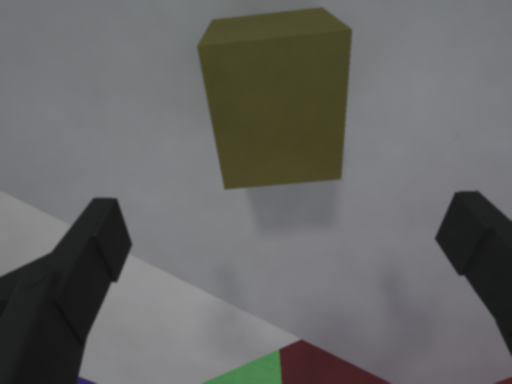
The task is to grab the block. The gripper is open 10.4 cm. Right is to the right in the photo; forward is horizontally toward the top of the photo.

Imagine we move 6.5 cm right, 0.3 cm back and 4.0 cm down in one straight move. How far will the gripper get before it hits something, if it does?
About 6.6 cm

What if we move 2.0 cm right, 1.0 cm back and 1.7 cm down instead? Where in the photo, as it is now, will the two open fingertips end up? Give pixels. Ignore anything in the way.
[197, 209] and [464, 204]

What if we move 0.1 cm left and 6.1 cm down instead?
[162, 136] and [379, 132]

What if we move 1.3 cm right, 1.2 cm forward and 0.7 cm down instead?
[164, 179] and [486, 173]

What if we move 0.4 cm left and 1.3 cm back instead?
[122, 249] and [419, 243]
